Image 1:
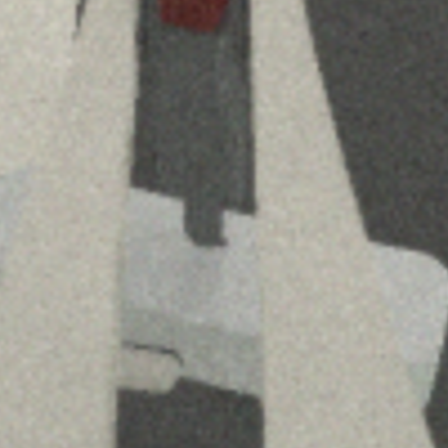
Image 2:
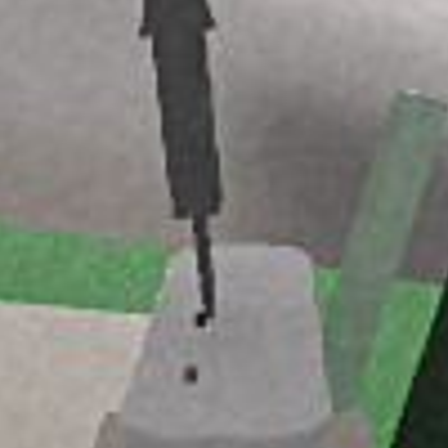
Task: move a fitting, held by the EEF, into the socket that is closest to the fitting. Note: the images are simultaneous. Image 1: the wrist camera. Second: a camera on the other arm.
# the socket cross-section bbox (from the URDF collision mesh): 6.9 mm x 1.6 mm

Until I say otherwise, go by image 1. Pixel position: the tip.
[204, 245]
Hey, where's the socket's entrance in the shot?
[207, 239]
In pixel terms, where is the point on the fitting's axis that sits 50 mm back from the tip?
[194, 23]
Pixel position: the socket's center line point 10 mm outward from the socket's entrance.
[204, 206]
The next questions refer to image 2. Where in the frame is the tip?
[211, 317]
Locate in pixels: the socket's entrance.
[200, 318]
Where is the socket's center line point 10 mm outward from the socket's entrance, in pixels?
[199, 245]
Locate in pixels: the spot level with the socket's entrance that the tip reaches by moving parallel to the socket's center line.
[211, 318]
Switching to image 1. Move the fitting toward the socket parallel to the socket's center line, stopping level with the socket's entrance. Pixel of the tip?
[204, 245]
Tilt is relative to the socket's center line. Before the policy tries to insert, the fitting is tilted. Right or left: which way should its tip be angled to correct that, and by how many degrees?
Right, 2 degrees
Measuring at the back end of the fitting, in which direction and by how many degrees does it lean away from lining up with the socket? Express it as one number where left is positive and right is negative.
-2°
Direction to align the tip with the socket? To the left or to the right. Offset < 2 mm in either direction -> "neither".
neither
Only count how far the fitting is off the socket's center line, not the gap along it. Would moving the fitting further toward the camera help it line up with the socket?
No
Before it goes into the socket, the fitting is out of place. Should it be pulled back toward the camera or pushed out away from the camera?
Pushed out
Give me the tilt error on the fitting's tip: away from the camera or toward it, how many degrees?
Toward the camera, 5°
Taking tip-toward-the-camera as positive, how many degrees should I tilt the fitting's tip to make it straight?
-5 degrees
